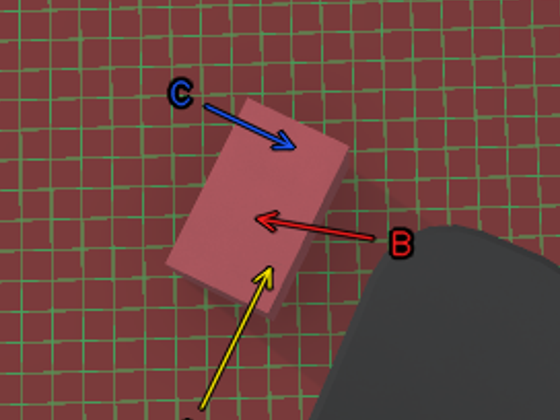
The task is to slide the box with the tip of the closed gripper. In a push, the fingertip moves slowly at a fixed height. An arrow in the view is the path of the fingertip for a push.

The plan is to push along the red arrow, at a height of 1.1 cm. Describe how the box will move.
It slides along with almost no turn.
